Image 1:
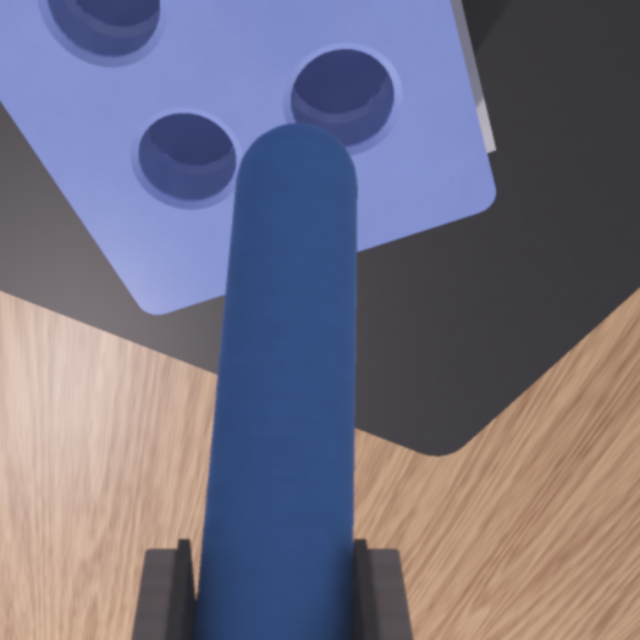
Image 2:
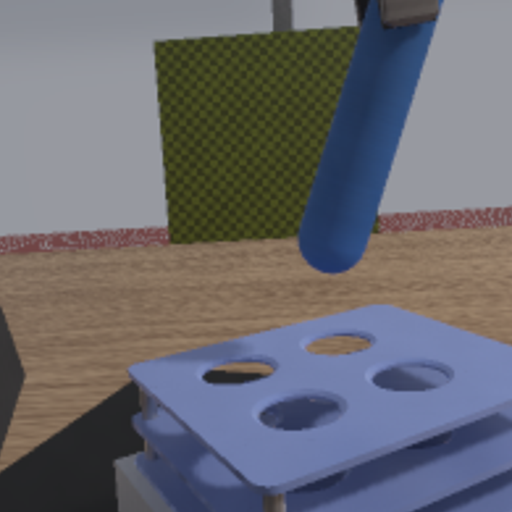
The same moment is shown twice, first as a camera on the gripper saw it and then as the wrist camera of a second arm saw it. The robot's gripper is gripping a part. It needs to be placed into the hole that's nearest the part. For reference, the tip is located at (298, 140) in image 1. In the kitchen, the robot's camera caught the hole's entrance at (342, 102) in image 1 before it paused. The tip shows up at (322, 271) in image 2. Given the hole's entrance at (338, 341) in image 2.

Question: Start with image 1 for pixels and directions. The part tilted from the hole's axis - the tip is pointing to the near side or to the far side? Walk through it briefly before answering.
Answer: If it were straight, the part would be seen about 28° from end-on
It's seen about 48° from end-on
Its rear end leans 48 - 28 = 20° to the far side, so its tip points to the near side
So: Near side

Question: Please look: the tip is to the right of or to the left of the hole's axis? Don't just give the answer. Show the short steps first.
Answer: Tip at (298, 140), hole at (342, 102)
Gap along the axis ≈ 26.4 mm
Pushed straight in, it lands at (296, 78)
Its miss has a component of 43.7 px left
Scale that way ≈ 4.78 px/mm
Offset = 43.7 / 4.78 = 9.1 mm
So: Left

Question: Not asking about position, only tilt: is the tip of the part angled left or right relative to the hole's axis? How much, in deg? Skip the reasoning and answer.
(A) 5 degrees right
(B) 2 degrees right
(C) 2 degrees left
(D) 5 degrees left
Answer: A

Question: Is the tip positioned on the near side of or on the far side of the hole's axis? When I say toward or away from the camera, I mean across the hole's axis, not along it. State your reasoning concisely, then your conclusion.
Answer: Image 1: tip at (298, 140), hole at (342, 102)
Image 2: tip at (322, 271), hole at (338, 341)
Let g be the gap along the axis, d the offset away from image 1's camera, and s the offset to the right in image 1
s ≈ -9.1 mm
In image 1 it looks 5.2 mm out along the axis: 0.43 g + 0.9 d + 0.05 s = 5.2
In image 2 it looks 21.6 mm out along the axis: 0.95 g + 0.1 d + 0.31 s = 21.6
Solving: g = 26.4 mm, d = -6.3 mm
So: Near side
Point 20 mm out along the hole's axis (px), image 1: (348, 149)
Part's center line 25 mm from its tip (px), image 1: (292, 254)
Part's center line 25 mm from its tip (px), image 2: (345, 195)
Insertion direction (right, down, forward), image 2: [0.07, 1.00, 0.06]
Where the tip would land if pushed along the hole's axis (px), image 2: (327, 353)

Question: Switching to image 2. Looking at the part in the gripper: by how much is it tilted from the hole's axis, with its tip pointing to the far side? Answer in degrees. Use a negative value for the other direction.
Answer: -1
